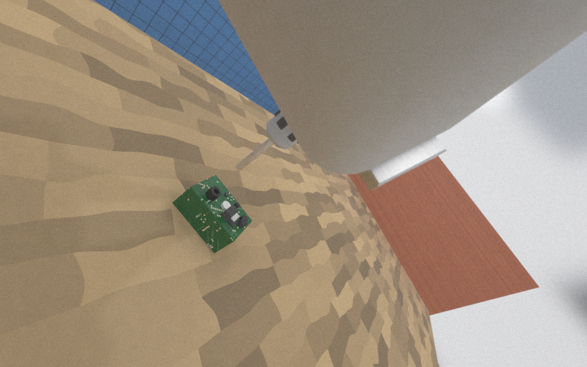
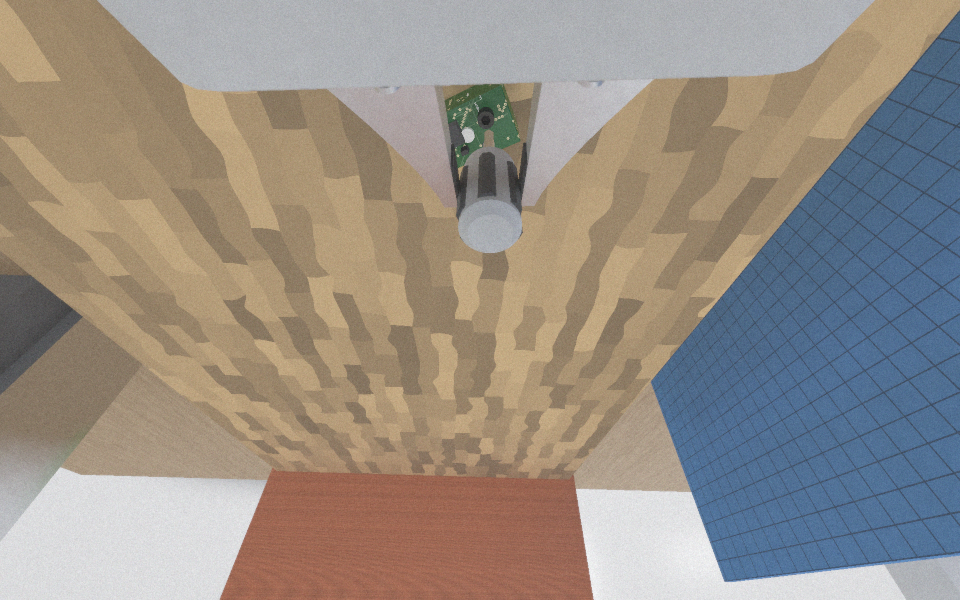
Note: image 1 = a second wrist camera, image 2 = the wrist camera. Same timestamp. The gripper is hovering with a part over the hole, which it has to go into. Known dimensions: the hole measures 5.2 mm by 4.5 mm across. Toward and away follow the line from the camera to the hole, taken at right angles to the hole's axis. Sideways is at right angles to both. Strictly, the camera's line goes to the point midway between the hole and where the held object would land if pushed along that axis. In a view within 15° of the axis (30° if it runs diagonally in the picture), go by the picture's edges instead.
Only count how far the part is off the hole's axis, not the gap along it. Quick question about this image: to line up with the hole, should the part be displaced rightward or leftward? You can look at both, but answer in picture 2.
It should be displaced leftward.

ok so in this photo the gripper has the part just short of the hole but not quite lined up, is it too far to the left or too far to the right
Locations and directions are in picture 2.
too far to the right

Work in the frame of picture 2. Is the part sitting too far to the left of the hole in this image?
No

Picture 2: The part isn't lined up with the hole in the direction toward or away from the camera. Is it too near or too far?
Too near

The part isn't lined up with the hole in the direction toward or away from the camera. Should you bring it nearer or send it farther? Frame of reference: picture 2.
Farther

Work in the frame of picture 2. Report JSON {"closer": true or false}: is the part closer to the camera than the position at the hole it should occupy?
{"closer": true}
